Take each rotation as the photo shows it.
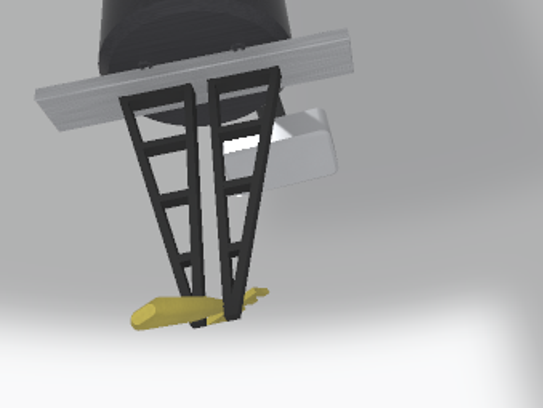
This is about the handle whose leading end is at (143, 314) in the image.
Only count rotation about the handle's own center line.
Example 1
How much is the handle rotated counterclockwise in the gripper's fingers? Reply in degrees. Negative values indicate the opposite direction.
+22
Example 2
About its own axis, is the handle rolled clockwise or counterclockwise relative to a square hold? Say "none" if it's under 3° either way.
Counterclockwise
